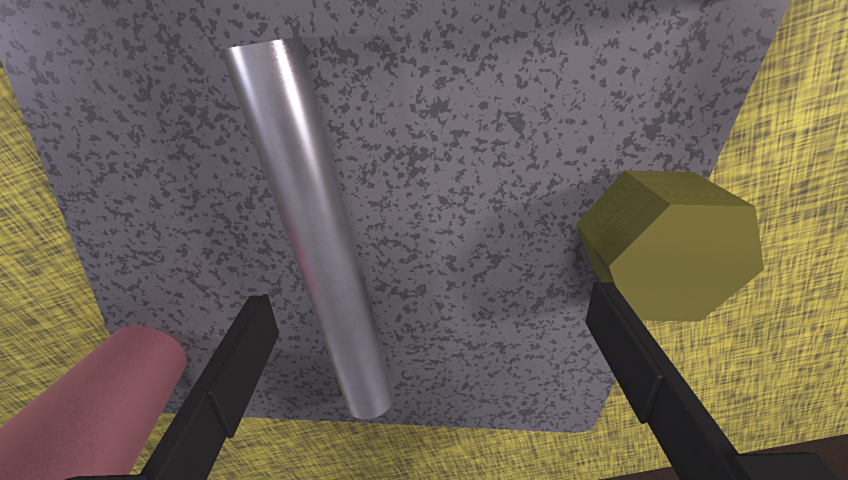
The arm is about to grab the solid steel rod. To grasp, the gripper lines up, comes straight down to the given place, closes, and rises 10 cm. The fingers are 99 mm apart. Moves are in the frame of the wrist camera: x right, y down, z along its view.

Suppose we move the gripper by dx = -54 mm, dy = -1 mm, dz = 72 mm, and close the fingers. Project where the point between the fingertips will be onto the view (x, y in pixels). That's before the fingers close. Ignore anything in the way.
[319, 281]

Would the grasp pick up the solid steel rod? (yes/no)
no

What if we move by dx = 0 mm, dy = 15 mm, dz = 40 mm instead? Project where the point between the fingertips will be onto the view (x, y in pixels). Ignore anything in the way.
[429, 327]

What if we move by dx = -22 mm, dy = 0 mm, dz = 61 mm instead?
[381, 285]

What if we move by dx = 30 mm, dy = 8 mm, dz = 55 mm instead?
[494, 306]

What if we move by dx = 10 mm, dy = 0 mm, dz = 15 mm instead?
[459, 300]

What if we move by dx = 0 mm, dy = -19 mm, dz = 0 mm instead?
[430, 249]

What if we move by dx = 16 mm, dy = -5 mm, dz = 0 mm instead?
[481, 292]

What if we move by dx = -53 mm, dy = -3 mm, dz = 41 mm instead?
[302, 283]
